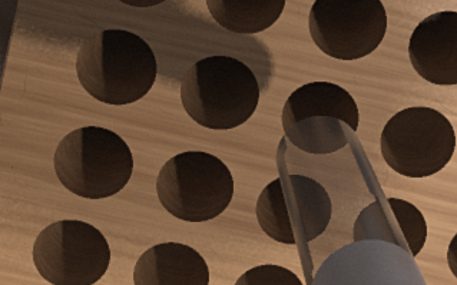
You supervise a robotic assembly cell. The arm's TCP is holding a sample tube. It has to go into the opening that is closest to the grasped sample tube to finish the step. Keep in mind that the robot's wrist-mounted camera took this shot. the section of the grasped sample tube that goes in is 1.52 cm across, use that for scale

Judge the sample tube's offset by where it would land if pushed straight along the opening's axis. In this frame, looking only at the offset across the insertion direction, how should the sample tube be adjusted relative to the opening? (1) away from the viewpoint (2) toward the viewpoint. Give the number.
1
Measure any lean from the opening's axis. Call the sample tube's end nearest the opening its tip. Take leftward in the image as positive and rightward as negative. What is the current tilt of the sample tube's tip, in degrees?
7°
